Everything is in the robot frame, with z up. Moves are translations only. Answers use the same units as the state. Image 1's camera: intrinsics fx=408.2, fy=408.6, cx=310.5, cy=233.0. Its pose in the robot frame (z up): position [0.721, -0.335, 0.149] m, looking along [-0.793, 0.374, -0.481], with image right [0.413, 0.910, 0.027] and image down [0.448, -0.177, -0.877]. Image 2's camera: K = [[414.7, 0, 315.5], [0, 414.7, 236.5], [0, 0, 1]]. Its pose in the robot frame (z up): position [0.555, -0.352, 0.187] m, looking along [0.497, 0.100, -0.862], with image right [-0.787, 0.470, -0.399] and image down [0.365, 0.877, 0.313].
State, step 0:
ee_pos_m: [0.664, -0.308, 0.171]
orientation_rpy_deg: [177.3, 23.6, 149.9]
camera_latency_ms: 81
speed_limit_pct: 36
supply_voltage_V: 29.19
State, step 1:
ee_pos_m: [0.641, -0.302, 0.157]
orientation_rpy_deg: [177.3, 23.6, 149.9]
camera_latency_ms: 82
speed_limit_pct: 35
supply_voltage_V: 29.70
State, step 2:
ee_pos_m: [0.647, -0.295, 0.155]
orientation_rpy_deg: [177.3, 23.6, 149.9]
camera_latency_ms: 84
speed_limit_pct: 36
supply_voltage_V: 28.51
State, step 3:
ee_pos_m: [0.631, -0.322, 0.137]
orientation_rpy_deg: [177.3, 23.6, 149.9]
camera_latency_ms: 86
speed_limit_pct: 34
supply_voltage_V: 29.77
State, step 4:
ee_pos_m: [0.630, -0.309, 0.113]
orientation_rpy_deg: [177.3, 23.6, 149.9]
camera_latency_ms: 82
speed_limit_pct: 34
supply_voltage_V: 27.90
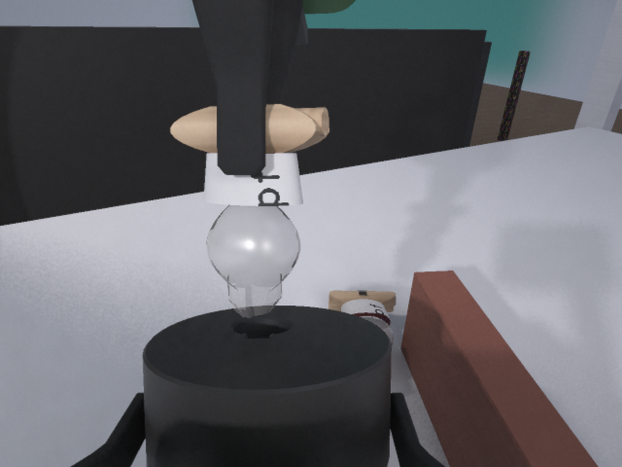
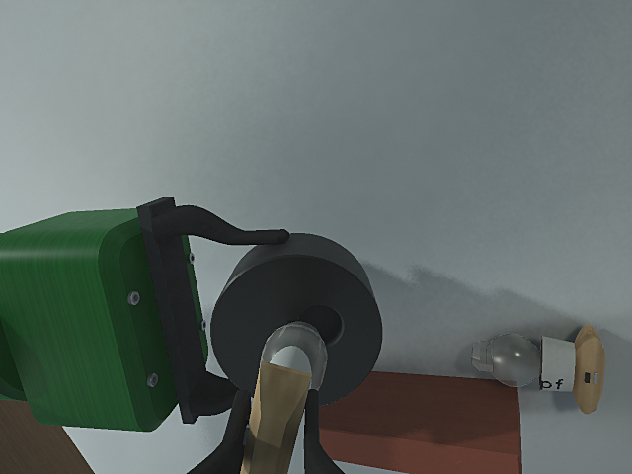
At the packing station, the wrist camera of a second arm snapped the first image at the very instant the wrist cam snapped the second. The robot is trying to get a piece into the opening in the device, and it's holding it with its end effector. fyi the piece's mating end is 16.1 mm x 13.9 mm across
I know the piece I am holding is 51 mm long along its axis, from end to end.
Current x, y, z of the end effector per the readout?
[0.630, -0.309, 0.113]
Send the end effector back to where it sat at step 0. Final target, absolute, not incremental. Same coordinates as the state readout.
[0.664, -0.308, 0.171]
